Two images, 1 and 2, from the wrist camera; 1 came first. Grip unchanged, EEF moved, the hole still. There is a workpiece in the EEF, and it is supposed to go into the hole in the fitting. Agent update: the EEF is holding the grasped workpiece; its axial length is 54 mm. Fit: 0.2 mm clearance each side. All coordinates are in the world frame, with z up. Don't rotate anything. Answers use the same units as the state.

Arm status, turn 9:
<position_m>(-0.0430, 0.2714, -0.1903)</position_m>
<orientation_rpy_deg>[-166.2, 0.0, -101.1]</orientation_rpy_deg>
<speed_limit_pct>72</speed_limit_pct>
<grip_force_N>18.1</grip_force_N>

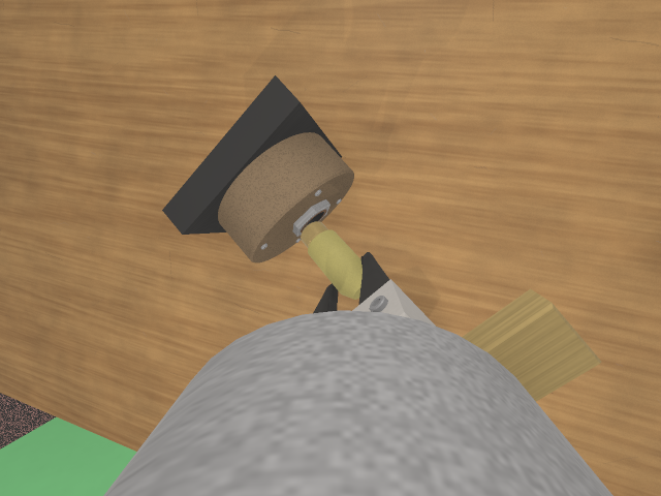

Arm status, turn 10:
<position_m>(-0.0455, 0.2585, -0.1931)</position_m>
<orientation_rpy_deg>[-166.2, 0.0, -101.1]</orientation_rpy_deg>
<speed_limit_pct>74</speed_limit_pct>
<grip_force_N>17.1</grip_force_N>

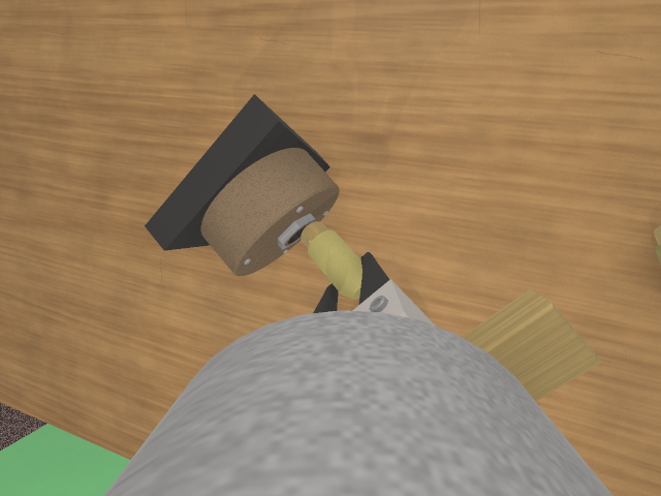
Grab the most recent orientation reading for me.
[-166.2, 0.0, -101.1]
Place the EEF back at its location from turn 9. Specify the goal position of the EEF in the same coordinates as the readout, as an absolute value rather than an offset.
(-0.0430, 0.2714, -0.1903)
